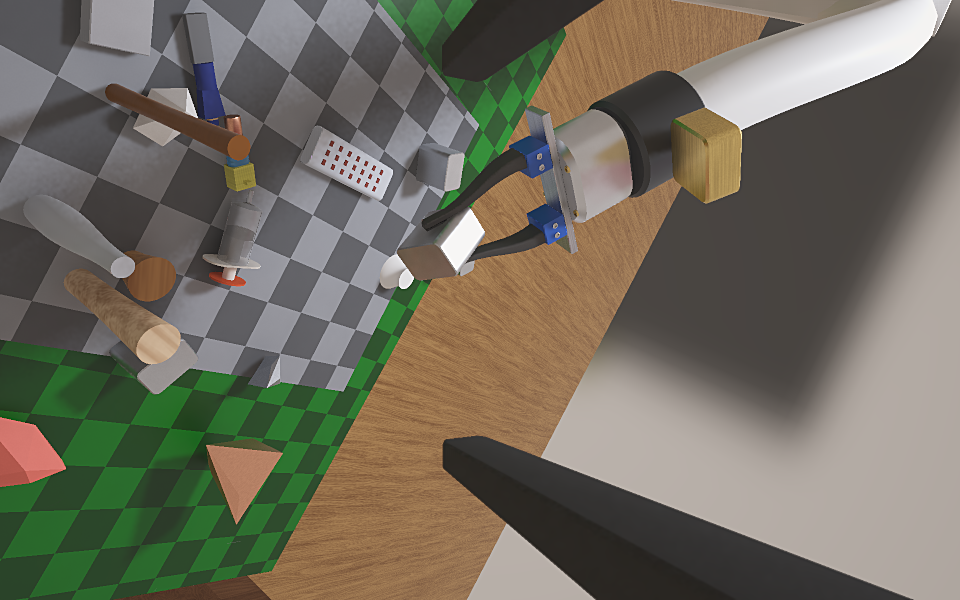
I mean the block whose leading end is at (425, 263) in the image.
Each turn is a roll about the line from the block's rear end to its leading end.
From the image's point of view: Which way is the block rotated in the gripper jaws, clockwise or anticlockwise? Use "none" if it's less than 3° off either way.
anticlockwise

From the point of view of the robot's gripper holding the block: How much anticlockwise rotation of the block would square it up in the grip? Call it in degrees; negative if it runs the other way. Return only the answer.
14

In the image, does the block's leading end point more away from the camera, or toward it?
toward

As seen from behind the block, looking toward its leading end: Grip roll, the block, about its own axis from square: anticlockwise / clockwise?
clockwise
